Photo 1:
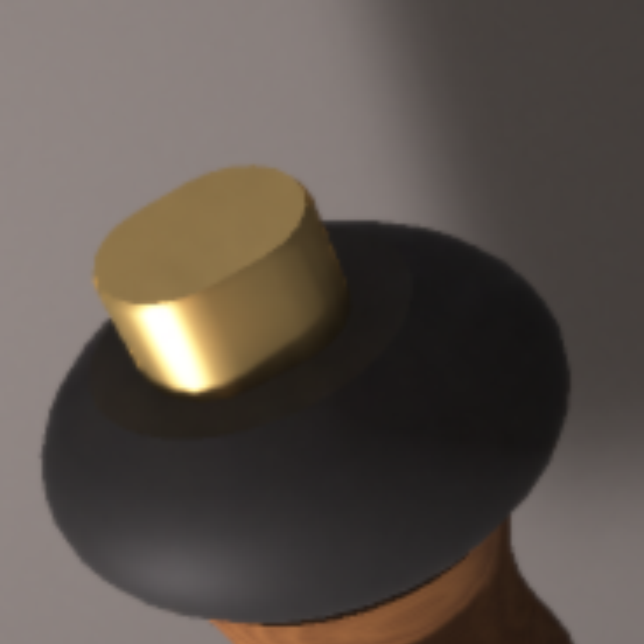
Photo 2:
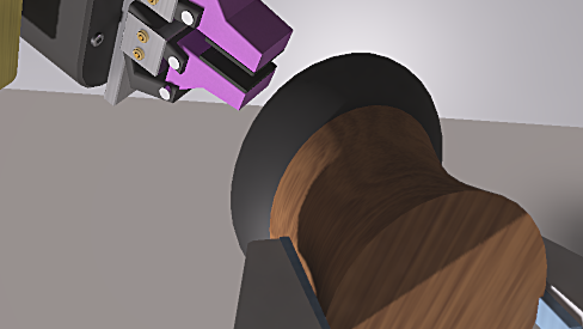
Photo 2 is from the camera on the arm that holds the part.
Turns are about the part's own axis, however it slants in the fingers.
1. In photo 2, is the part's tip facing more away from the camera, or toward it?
Away
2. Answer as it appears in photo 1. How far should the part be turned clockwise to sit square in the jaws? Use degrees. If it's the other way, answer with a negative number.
25
